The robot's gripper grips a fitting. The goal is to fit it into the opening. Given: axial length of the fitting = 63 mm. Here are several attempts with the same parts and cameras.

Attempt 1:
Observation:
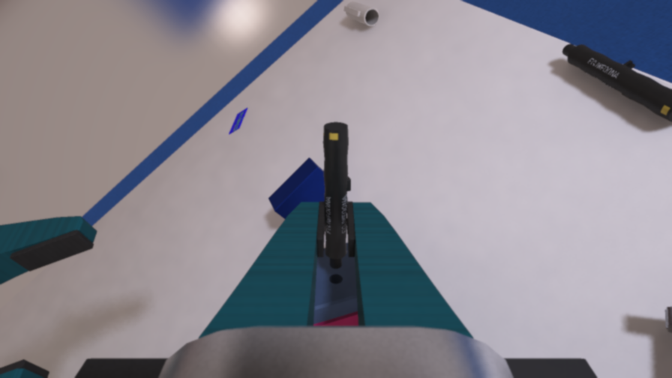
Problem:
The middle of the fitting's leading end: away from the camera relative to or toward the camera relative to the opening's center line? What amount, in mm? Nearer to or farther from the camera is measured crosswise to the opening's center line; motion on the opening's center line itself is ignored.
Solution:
0.0 mm
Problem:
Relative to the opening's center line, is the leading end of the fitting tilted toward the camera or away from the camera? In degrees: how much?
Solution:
0°
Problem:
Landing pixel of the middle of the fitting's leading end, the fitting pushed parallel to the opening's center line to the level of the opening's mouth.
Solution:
[335, 278]
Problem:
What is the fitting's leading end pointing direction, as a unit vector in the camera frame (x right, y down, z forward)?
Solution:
[0.00, 0.87, 0.49]

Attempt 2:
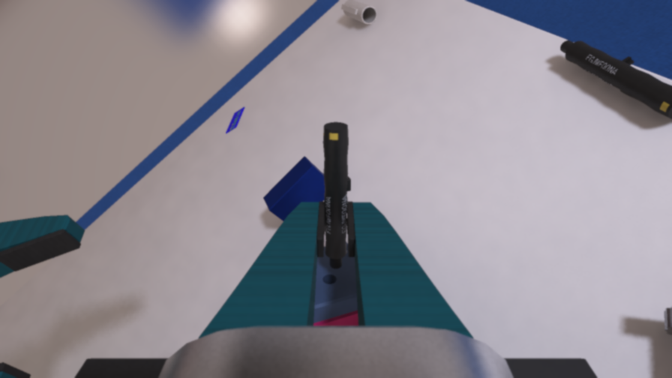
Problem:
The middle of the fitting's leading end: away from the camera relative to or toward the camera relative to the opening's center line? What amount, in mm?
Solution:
away, 2.1 mm
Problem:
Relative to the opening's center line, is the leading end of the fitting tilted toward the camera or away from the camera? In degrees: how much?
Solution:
0°
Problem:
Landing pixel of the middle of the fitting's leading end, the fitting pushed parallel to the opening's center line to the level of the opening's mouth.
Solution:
[335, 275]
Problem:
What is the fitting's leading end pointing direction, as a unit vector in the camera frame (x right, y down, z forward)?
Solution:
[0.00, 0.87, 0.49]

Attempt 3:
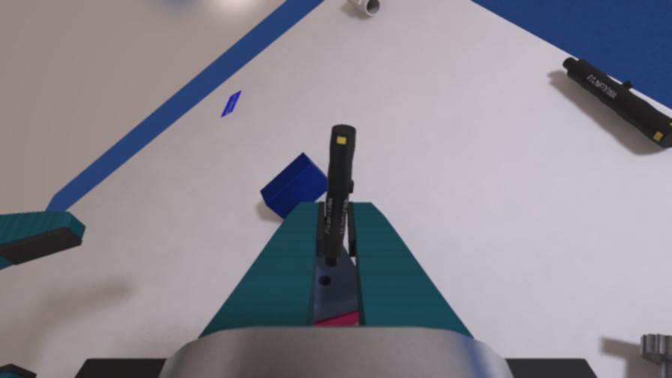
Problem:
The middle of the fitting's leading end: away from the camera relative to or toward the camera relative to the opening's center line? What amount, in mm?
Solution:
away, 1.1 mm
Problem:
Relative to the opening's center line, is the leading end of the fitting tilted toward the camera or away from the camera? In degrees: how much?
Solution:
0°
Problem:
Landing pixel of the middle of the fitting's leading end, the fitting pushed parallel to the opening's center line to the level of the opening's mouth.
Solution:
[330, 279]
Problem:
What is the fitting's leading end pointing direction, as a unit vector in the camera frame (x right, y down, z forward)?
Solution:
[-0.08, 0.84, 0.54]

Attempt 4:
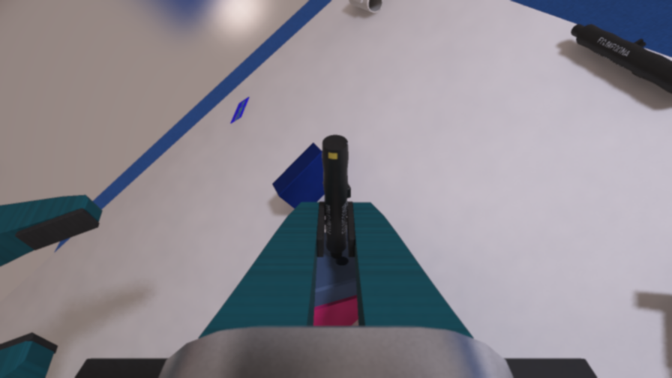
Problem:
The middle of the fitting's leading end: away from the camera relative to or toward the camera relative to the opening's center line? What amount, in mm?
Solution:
away, 3.6 mm
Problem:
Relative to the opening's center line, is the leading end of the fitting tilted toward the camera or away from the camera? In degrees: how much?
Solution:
away, 15°
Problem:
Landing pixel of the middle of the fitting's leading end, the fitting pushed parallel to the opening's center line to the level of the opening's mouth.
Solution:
[336, 255]
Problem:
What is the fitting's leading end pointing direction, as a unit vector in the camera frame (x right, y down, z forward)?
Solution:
[0.01, 0.71, 0.71]

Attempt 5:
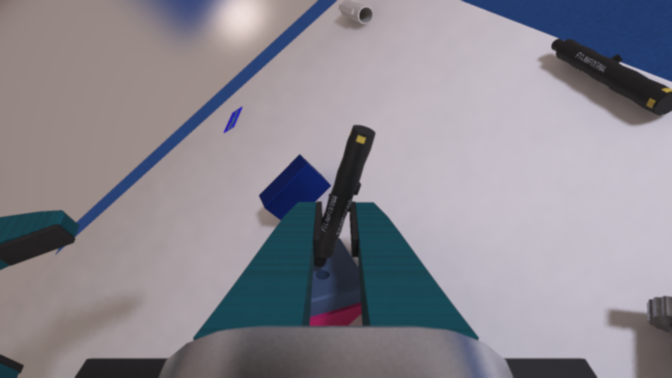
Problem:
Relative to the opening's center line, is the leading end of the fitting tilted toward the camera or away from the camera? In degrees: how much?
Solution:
away, 1°
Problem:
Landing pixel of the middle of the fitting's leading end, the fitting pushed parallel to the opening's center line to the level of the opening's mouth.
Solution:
[319, 274]
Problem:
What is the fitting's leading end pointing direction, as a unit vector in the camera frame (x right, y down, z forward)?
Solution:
[-0.28, 0.84, 0.47]

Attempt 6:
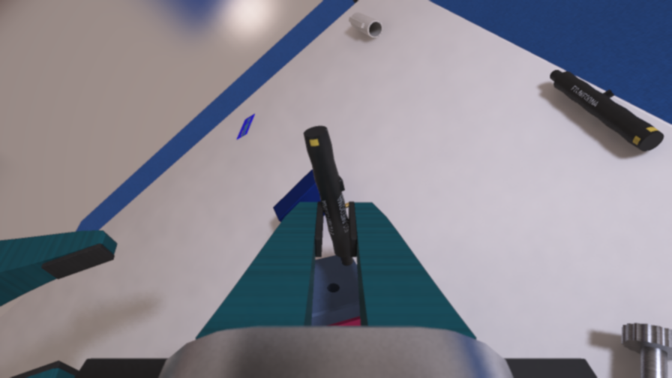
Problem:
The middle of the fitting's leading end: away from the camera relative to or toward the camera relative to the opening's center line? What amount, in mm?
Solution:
toward, 6.1 mm
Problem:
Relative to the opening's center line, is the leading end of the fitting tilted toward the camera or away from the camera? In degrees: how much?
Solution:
away, 3°
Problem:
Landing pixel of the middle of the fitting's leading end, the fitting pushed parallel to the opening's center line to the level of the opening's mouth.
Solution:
[346, 297]
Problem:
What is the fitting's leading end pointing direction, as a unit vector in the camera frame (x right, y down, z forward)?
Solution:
[0.19, 0.82, 0.54]

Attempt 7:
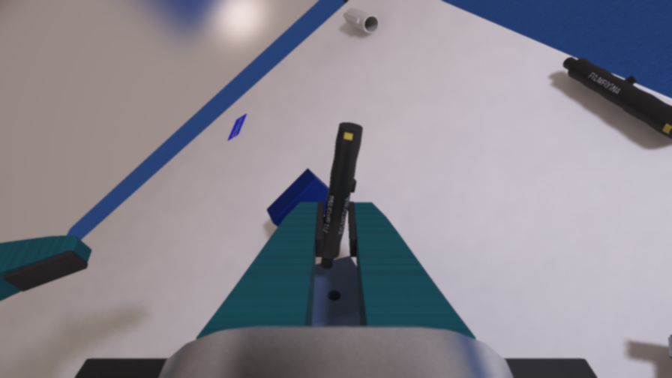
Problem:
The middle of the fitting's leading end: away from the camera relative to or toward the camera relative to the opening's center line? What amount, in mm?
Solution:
away, 4.5 mm
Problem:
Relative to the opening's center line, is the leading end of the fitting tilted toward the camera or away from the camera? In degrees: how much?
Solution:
toward, 1°
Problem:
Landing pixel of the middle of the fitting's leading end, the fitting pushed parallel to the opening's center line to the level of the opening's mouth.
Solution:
[326, 288]
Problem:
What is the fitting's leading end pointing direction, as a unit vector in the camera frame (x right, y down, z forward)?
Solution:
[-0.15, 0.87, 0.47]
